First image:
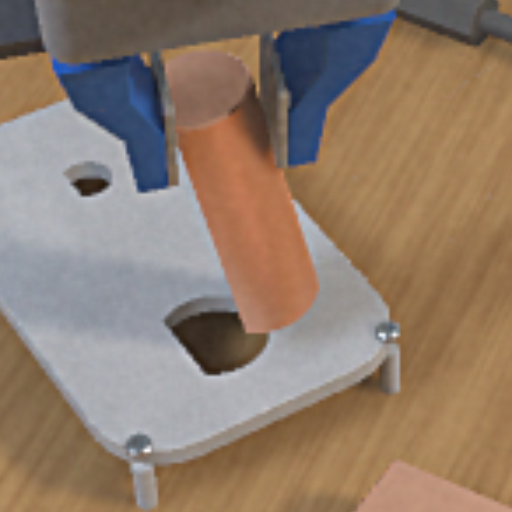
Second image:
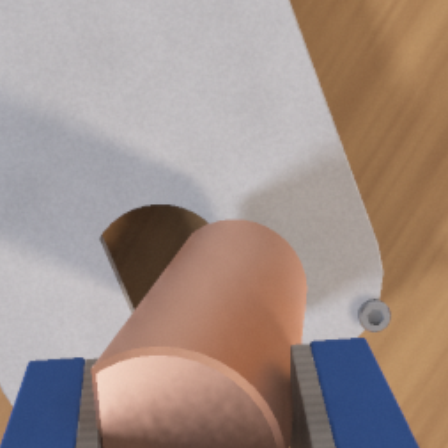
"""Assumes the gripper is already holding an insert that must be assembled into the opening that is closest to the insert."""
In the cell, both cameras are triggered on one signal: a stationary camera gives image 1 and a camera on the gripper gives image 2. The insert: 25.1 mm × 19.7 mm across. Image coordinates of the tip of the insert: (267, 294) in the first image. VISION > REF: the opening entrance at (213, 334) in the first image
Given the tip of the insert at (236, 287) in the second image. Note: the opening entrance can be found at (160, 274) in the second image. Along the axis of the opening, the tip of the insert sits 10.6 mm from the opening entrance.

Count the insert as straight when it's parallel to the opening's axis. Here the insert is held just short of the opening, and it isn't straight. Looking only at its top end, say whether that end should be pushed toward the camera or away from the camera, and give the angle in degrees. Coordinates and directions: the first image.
Away from the camera, 2°
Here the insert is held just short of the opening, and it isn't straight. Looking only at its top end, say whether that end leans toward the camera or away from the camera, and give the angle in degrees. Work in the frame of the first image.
Toward the camera, 2°
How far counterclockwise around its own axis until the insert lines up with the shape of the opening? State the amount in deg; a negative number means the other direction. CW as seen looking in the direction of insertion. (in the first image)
18
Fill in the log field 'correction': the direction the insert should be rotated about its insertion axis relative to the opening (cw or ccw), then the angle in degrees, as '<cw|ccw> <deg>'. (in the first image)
ccw 18
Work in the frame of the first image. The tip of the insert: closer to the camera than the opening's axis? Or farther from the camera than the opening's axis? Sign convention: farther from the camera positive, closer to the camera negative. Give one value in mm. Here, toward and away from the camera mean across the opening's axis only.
1
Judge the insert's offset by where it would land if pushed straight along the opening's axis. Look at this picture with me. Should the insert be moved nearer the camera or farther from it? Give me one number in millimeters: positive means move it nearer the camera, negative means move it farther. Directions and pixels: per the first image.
+1 mm
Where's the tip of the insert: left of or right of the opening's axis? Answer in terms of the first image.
right
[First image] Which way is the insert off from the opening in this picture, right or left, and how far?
Right, 14 mm
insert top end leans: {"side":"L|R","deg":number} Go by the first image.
{"side":"L","deg":10}
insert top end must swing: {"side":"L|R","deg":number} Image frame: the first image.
{"side":"R","deg":10}
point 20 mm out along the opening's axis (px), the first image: (206, 274)
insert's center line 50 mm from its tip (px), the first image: (215, 145)
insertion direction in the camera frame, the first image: [-0.02, 0.71, 0.70]
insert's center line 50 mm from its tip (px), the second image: (192, 397)
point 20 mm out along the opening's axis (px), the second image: (158, 301)
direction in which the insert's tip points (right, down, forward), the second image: [0.14, -0.22, 0.96]
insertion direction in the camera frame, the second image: [-0.03, -0.20, 0.98]
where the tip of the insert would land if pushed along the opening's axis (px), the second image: (232, 274)
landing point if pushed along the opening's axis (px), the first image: (270, 326)
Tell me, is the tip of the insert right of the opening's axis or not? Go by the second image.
yes
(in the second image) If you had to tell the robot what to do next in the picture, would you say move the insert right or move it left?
I'd say move it left.
